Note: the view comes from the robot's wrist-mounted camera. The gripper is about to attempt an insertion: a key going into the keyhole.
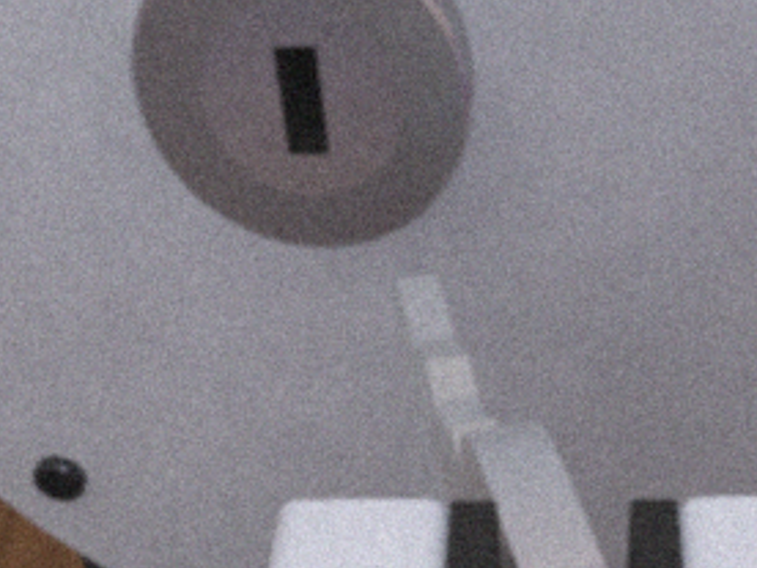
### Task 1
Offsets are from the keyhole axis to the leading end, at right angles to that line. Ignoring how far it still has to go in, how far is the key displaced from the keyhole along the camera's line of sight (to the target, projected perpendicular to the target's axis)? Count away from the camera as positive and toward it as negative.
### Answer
+6 mm
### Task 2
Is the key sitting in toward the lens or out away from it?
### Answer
out
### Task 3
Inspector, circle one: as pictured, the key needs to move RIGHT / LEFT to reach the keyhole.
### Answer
Left
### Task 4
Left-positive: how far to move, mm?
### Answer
9 mm
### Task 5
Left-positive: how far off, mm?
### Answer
-9 mm
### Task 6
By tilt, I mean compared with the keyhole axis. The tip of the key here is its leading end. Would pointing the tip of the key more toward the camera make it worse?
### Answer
No
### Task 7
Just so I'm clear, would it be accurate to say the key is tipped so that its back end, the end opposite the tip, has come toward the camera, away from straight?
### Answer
Yes
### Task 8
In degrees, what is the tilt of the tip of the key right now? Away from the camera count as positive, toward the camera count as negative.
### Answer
+8°
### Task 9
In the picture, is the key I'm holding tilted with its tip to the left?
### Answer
Yes
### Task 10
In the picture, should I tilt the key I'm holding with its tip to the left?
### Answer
No
